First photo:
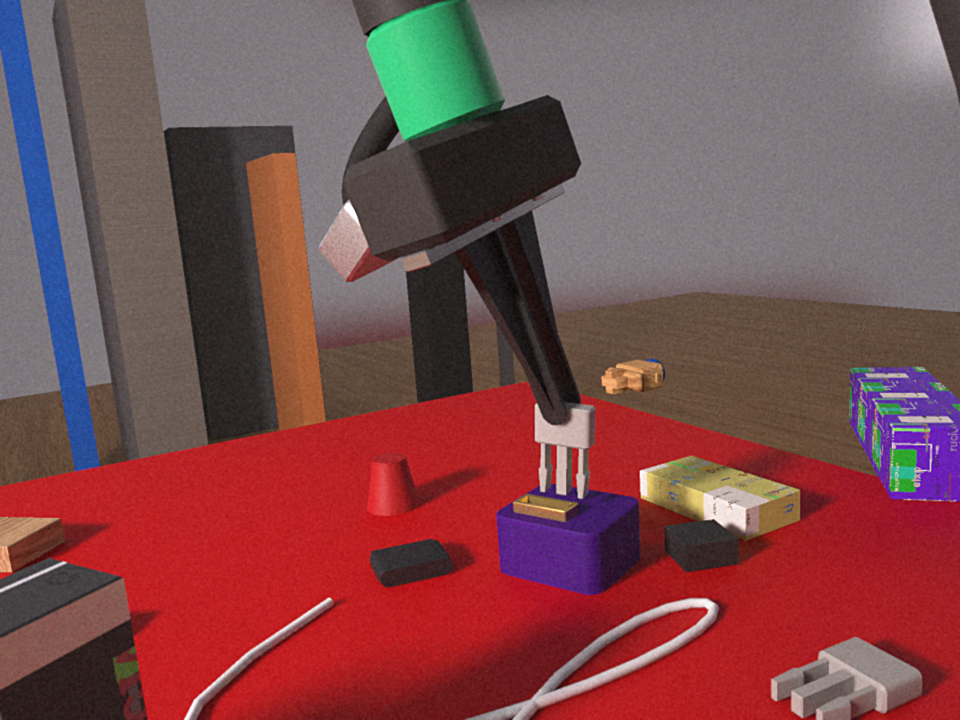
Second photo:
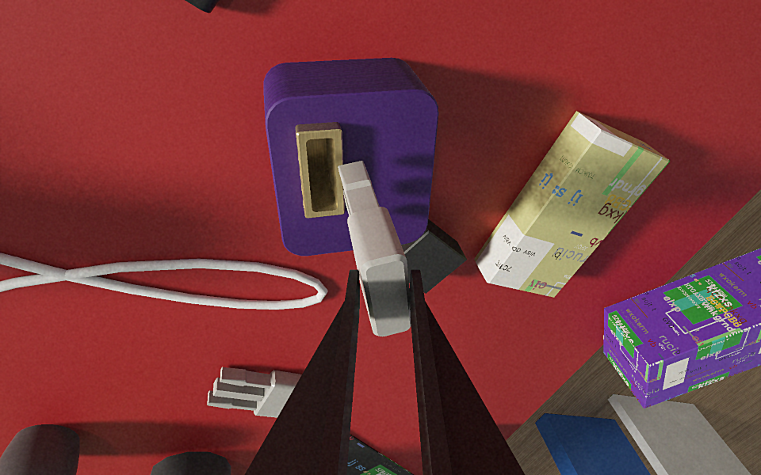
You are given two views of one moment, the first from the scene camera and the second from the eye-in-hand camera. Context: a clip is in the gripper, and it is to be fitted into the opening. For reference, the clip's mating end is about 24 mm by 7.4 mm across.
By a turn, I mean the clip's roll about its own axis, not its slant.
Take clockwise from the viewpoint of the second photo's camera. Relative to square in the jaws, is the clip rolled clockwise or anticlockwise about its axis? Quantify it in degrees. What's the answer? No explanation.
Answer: Anticlockwise, 6°

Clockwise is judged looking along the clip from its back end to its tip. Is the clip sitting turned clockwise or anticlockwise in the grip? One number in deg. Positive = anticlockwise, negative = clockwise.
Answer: 6

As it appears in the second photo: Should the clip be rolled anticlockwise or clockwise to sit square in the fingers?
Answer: Clockwise
